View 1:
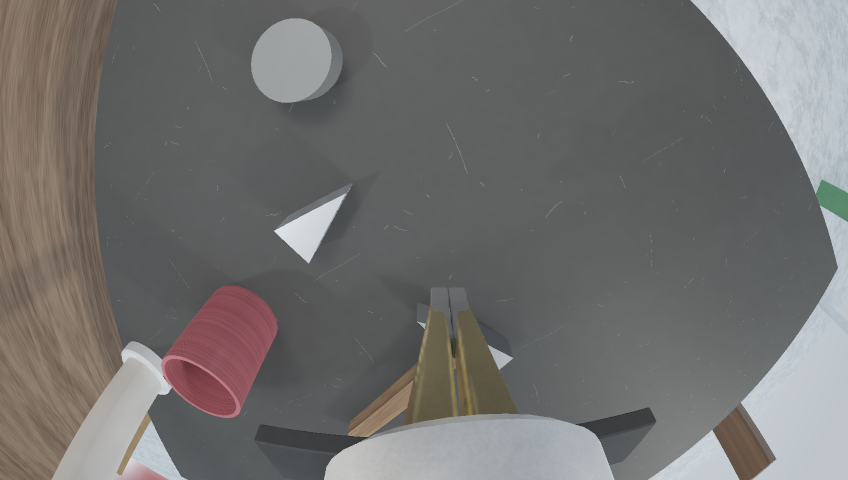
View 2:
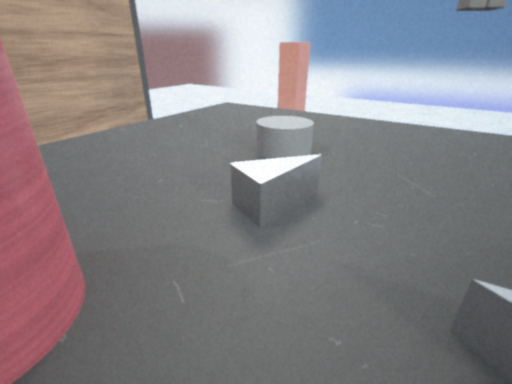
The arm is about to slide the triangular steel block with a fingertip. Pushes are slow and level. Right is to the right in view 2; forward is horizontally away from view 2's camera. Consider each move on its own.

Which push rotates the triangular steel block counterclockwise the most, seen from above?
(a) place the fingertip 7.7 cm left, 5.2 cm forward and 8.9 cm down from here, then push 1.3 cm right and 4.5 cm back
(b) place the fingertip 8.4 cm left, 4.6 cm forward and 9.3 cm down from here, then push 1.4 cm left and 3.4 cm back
(b)

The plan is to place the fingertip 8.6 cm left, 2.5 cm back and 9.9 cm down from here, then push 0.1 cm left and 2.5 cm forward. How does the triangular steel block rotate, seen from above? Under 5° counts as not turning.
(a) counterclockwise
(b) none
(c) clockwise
c

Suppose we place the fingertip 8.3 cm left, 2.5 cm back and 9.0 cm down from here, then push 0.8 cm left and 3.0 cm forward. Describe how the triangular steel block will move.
It slides, and turns clockwise by about 35° (seen from above).

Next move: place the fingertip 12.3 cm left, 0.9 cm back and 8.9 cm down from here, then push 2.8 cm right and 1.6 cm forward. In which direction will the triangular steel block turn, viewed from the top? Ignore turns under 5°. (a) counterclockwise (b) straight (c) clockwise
b

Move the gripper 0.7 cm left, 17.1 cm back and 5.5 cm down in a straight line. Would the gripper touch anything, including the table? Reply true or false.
false
